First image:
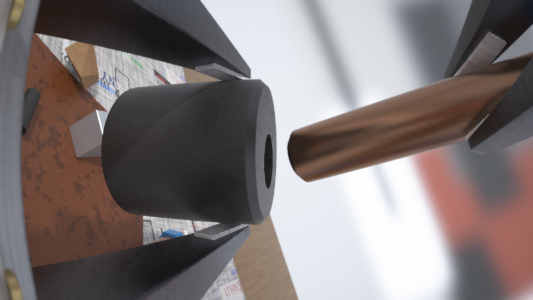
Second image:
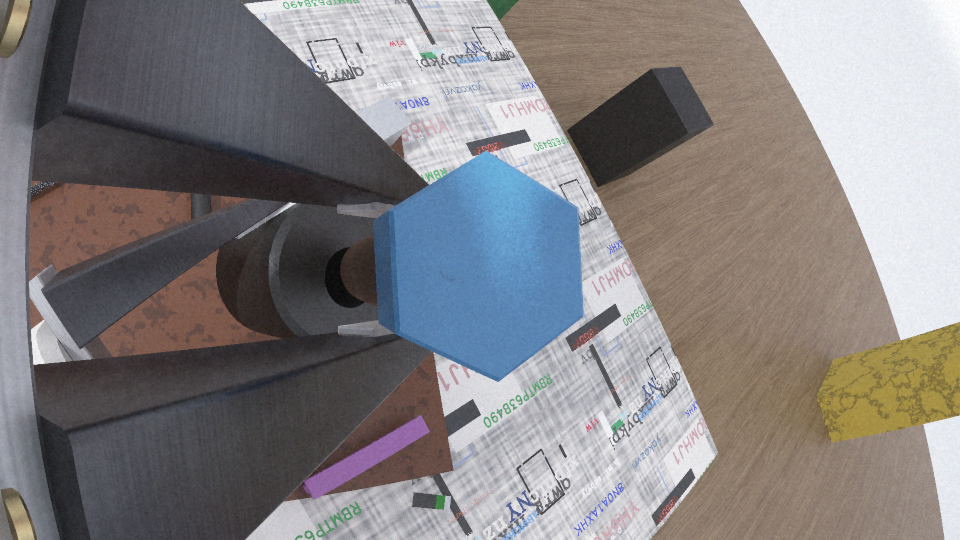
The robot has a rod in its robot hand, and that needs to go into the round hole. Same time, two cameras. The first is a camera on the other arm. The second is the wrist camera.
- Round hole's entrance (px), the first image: [268, 161]
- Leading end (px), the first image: [298, 157]
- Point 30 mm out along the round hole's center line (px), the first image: [355, 162]
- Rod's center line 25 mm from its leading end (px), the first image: [365, 137]
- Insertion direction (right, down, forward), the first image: [-0.99, -0.01, 0.16]
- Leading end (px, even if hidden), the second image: [370, 270]
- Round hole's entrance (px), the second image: [350, 277]
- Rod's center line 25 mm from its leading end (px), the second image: [383, 269]
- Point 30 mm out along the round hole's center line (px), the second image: [410, 278]
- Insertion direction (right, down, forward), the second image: [-0.73, 0.00, 0.69]
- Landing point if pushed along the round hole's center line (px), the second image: [352, 270]
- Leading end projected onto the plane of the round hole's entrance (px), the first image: [269, 156]
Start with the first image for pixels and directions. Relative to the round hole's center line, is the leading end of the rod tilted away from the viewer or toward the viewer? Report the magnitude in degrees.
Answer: Away, 24°
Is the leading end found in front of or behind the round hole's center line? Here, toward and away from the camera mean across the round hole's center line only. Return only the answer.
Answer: Behind
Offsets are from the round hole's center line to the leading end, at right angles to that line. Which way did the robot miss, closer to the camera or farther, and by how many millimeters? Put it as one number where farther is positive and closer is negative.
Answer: +1.8 mm
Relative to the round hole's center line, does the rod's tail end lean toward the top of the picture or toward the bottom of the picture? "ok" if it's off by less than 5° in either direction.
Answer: Up
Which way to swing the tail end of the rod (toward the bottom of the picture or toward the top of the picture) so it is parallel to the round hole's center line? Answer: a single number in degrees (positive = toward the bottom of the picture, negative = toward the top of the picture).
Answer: 15
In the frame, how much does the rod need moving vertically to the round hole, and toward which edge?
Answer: 1.6 mm, toward the bottom edge
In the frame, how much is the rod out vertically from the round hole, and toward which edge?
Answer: 1.6 mm, toward the top edge
